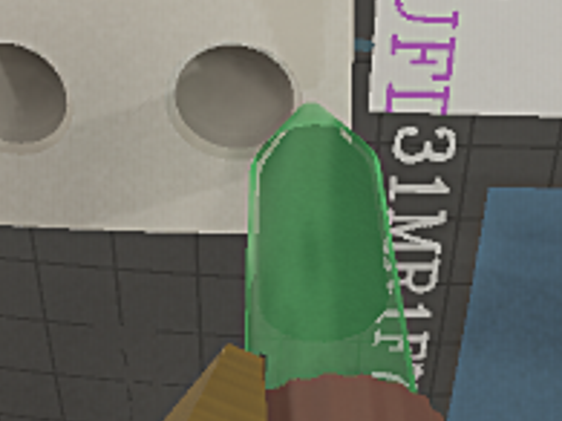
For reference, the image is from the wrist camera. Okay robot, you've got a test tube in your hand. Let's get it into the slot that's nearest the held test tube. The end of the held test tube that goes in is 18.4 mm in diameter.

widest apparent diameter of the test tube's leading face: 30 px
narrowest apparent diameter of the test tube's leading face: 25 px
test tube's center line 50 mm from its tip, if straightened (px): x=304, y=346
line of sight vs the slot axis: 31 deg
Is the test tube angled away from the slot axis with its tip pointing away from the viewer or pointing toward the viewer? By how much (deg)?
toward, 1 deg
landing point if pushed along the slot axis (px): x=311, y=106
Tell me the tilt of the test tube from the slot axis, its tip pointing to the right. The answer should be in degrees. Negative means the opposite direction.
-3
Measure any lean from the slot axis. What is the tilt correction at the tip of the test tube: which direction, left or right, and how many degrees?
Right, 3°
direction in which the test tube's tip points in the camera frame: [-0.06, -0.42, 0.90]
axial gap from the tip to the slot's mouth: 2 mm
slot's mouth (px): x=233, y=102
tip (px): x=310, y=114
